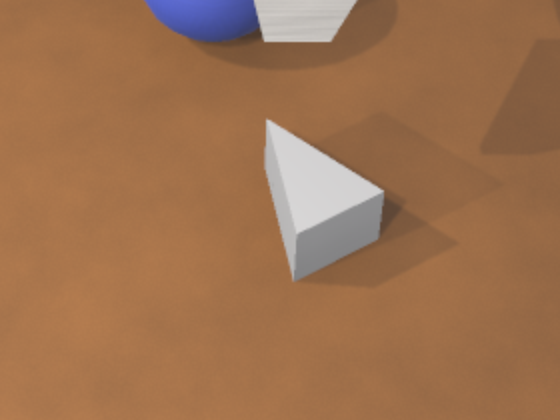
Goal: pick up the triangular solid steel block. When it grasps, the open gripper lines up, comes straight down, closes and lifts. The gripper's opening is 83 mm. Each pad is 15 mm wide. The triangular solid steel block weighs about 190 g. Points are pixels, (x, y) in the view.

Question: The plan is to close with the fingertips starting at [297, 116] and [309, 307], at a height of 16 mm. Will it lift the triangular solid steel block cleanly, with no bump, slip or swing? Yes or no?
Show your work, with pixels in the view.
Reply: Way in: clear.
The fingers overlap it by 12 mm from their tips.
Width at the pads: 45 mm
Once gripped, the pads press on it about 10° from head-on.
Weight: about 190 g
Center of mass: [313, 204], 5 mm horizontally from the middle of where it's gripped
The pads can hold that.
Answer: Yes
